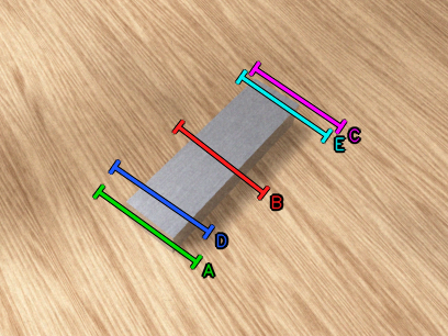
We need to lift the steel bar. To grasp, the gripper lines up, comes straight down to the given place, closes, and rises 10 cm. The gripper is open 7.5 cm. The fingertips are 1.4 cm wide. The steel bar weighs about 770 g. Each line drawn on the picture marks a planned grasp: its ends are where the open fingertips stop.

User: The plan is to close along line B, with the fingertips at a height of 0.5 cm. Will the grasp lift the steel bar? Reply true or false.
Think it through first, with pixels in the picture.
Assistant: Open fingertips: (178, 126) and (263, 192)
Way in: clear.
The fingers overlap it by 1.5 cm from their tips.
Width at the pads: 3.7 cm
Once gripped, the pads press on it head-on.
Weight: about 770 g
Center of mass: (216, 159), 0.5 cm horizontally from the middle of where it's gripped
The pads can hold that.
Answer: true
